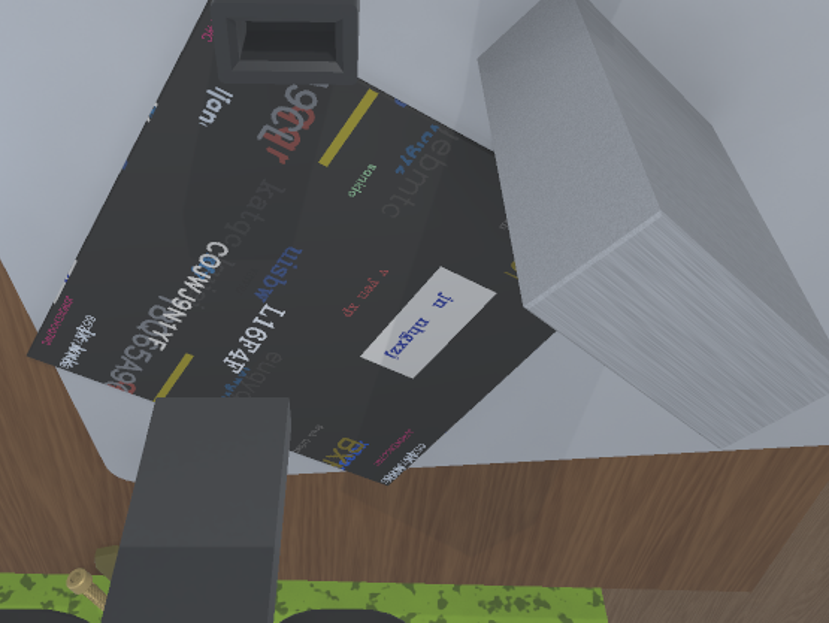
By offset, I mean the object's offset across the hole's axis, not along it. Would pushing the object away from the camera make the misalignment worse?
Yes
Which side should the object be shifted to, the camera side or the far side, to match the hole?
The camera side, 4.2 mm.
